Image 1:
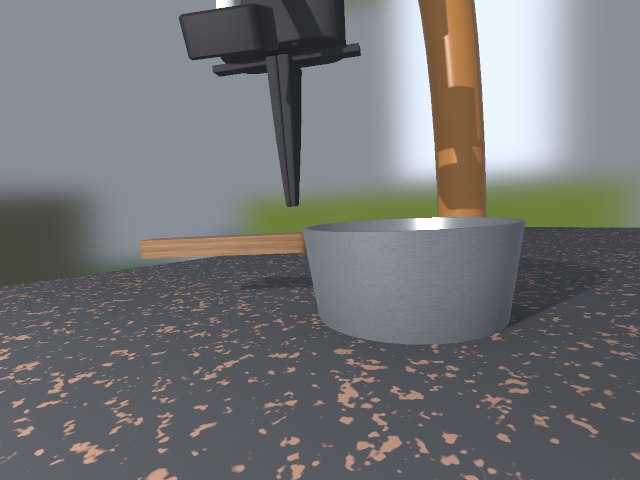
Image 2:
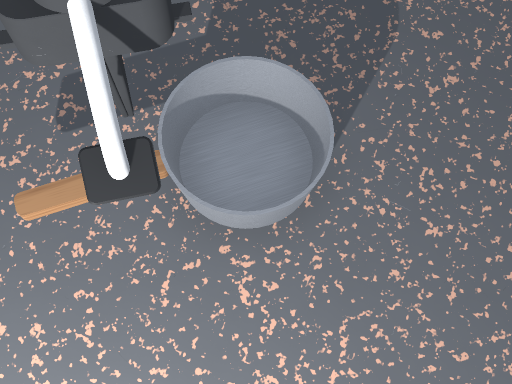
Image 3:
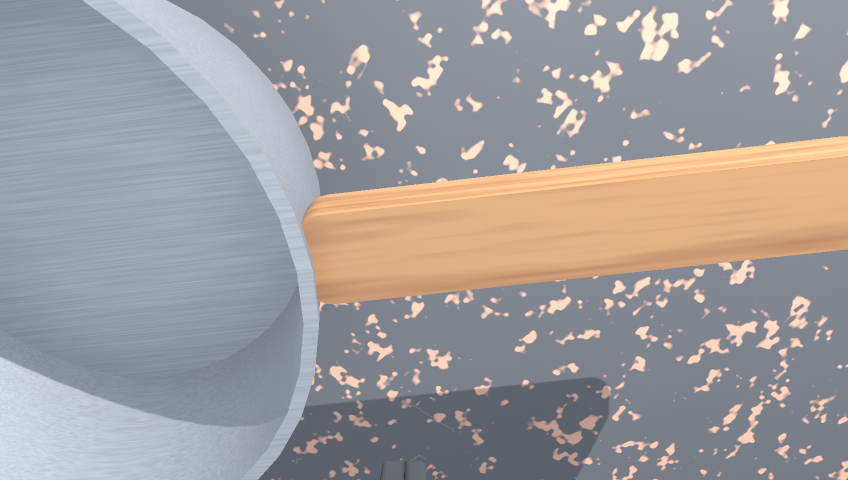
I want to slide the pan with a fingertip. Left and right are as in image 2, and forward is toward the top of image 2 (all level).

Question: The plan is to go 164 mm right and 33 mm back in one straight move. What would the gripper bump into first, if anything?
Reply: Nothing
